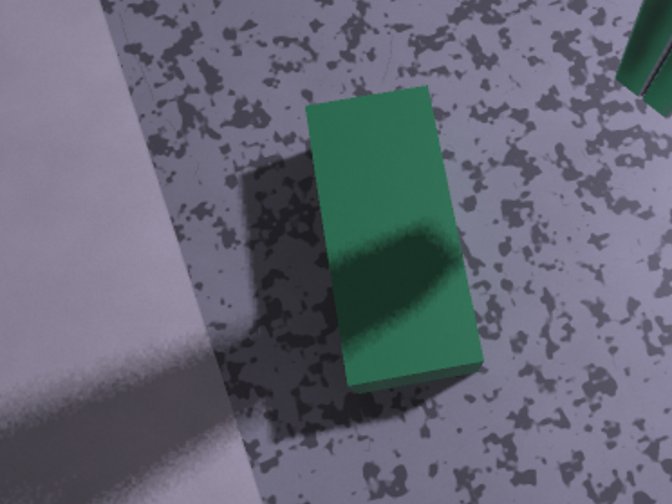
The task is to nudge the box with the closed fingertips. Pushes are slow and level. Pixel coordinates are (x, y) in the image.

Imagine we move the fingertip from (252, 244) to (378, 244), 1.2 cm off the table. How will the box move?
It slides along with almost no turn.
